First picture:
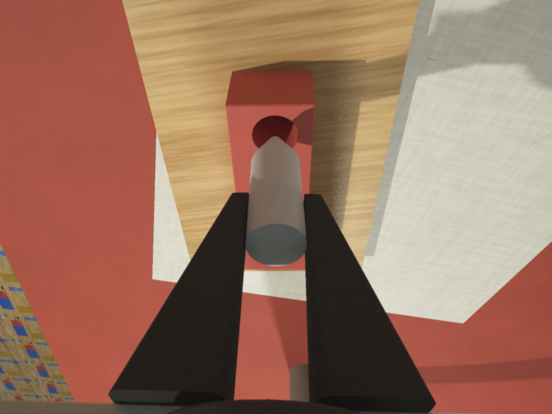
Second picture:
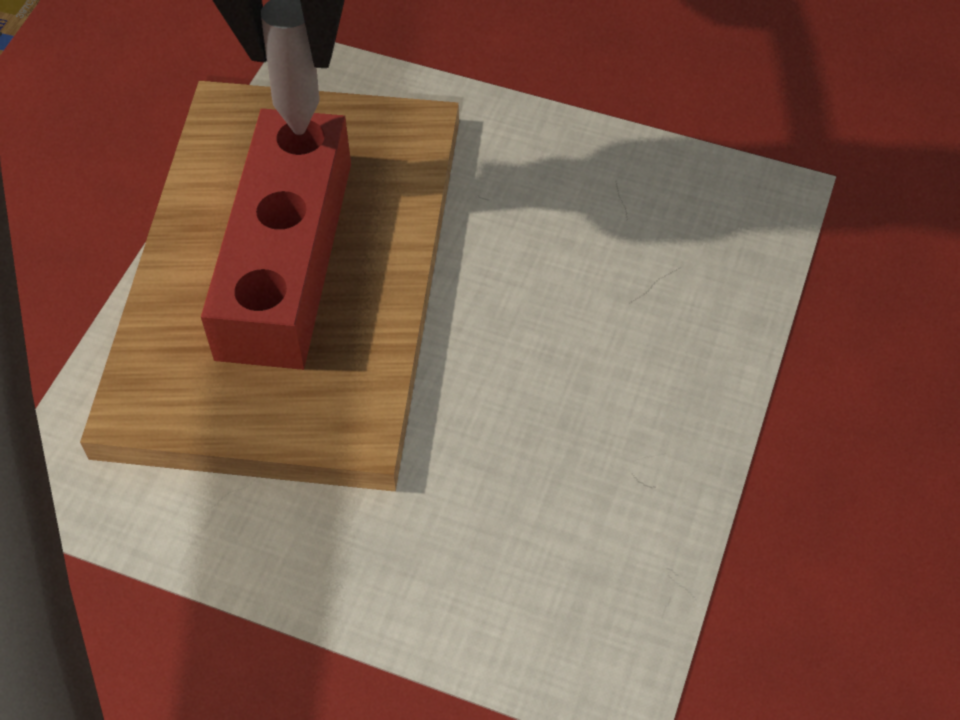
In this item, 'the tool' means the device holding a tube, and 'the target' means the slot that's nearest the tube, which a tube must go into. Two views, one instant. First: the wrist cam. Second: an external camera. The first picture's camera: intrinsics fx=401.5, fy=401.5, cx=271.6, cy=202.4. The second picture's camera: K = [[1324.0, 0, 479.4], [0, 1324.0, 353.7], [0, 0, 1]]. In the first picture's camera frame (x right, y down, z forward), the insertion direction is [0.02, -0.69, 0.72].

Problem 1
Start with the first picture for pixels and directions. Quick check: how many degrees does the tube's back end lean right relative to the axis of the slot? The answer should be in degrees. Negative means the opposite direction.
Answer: 1

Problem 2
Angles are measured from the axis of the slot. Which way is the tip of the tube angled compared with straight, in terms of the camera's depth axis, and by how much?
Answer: Away from the camera, 3°
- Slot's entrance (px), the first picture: (275, 135)
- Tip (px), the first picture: (275, 141)
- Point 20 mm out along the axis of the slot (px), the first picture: (274, 161)
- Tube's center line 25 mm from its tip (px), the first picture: (275, 172)
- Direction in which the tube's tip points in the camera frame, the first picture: [0.00, -0.65, 0.76]
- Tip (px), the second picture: (299, 130)
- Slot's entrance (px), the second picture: (300, 136)
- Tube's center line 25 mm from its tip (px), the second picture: (294, 89)
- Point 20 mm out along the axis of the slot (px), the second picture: (295, 106)
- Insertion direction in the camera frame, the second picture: [0.00, 0.56, 0.83]
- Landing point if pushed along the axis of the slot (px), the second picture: (300, 137)
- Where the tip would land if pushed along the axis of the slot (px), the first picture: (275, 135)

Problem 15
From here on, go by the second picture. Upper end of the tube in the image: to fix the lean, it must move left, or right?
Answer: left

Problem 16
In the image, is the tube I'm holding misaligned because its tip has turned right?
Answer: No
